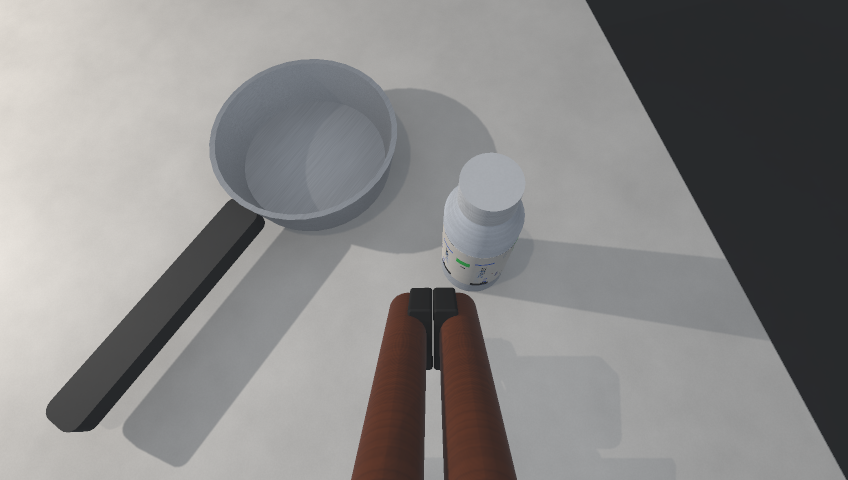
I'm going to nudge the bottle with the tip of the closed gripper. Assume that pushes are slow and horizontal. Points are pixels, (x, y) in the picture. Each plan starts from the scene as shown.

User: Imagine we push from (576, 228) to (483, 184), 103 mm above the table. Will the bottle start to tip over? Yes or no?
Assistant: Yes

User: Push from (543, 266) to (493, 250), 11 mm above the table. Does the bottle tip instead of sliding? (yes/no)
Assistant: no

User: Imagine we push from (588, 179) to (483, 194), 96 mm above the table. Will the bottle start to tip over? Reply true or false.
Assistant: true

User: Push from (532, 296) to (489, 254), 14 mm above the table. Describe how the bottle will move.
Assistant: It slides along, and stays upright.

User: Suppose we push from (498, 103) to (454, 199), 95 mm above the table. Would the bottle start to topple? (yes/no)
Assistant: yes

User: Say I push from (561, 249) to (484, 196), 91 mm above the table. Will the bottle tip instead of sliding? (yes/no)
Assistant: yes
